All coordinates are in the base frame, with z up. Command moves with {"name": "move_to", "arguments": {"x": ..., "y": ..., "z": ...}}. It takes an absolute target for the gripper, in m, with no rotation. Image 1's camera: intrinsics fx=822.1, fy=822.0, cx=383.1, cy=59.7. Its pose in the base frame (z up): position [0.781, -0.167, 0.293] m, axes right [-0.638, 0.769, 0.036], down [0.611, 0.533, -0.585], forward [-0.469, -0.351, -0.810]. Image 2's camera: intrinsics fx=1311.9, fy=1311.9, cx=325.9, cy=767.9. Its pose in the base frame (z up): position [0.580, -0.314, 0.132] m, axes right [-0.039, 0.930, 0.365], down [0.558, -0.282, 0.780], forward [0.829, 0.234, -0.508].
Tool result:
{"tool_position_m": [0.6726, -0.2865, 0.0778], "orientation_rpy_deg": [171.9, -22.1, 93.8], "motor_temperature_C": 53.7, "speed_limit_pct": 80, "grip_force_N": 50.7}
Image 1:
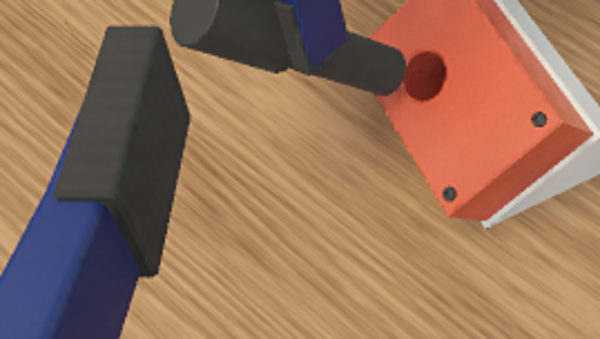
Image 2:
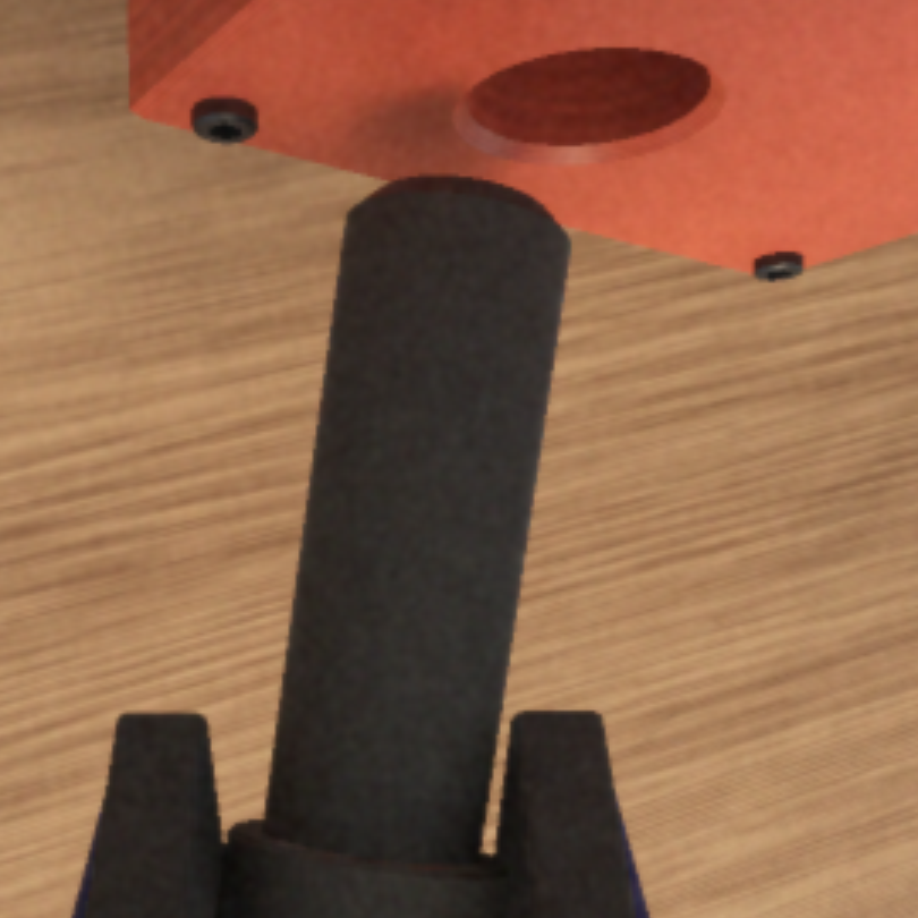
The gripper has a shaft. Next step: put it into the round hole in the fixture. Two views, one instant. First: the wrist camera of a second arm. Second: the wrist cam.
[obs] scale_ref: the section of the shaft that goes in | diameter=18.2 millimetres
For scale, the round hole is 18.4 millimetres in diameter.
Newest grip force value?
50.7 N
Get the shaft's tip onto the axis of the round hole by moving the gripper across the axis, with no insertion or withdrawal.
{"name": "move_to", "arguments": {"x": 0.6700, "y": -0.2784, "z": 0.0828}}
